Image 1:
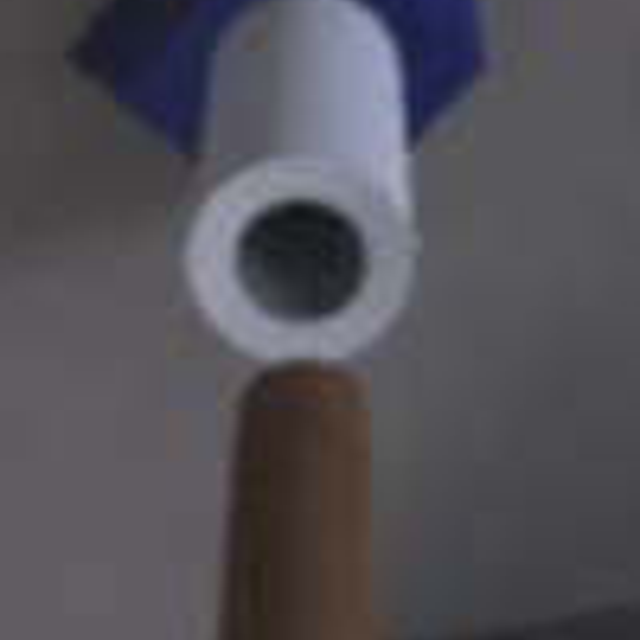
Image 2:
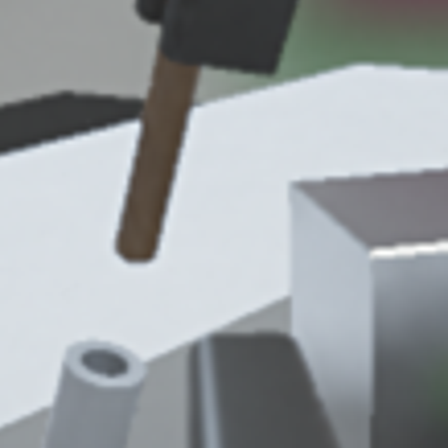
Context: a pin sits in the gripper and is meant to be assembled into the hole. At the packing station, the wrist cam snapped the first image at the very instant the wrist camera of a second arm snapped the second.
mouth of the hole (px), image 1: (300,261)
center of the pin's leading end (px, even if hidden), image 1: (303,411)
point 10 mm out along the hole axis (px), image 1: (299,323)
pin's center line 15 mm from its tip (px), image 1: (300,529)
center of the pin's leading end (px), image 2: (133,257)
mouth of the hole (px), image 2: (105,362)
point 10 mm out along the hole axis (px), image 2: (116,316)
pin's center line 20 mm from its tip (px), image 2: (157,153)
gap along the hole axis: 21.8 mm
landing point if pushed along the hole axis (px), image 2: (107,362)
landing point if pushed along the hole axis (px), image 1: (306,267)
